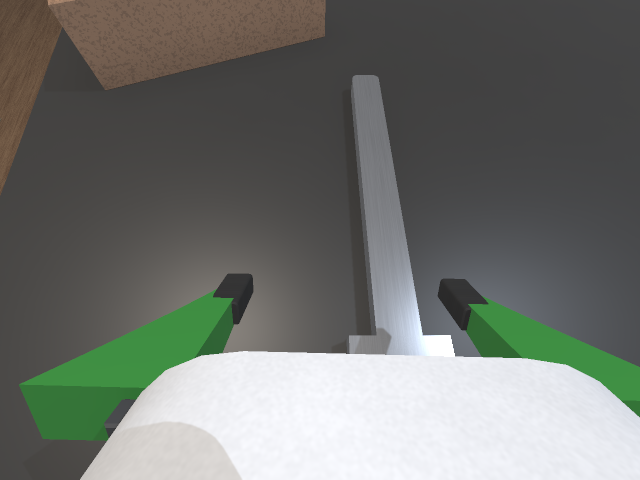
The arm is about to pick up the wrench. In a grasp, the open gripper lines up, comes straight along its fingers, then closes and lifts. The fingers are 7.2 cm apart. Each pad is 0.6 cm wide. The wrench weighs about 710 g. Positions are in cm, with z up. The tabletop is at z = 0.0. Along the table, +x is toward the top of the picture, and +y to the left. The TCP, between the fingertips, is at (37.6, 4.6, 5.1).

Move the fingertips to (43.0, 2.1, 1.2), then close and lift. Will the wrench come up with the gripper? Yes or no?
Yes

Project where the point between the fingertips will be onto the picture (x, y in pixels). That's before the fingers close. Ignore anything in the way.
(378, 224)
